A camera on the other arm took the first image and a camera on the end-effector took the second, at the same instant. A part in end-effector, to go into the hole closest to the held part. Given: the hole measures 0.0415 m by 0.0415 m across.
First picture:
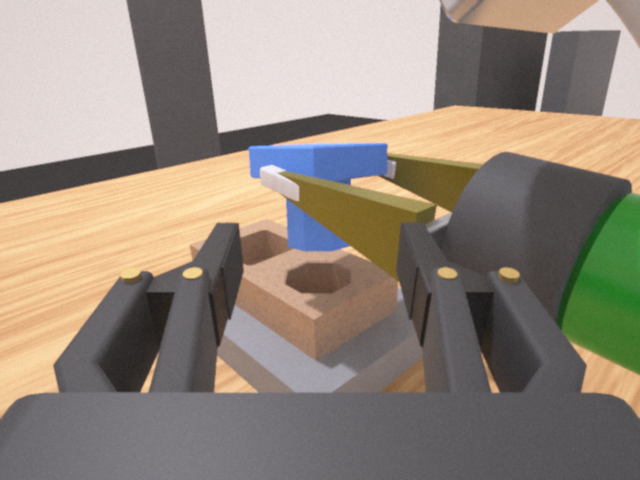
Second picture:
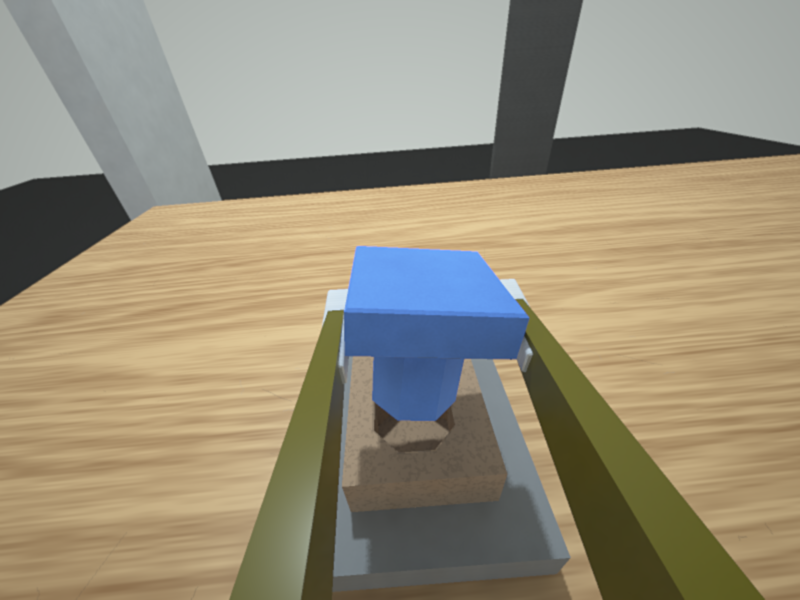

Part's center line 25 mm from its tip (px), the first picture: [319, 203]
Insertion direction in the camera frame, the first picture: [0.03, 0.91, 0.41]
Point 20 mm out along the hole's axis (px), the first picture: [317, 248]
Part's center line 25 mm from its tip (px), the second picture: [417, 345]
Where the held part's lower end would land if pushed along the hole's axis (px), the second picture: [413, 417]
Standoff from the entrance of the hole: 24.2 mm
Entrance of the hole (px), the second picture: [413, 411]
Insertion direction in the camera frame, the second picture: [0.06, 0.80, 0.59]
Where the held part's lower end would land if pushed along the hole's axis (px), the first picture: [321, 277]
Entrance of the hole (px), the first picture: [318, 276]
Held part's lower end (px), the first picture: [320, 243]
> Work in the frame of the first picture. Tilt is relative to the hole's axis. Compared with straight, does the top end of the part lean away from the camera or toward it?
away
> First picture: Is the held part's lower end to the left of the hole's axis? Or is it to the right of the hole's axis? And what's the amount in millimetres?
2.1 mm right
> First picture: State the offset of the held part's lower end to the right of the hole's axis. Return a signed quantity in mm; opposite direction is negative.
2.1
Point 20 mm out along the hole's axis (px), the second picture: [412, 388]
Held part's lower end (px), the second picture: [412, 387]
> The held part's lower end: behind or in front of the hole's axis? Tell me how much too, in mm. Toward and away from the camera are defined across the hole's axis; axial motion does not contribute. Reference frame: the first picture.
2.2 mm in front
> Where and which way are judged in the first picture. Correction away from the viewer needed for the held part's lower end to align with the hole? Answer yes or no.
Yes
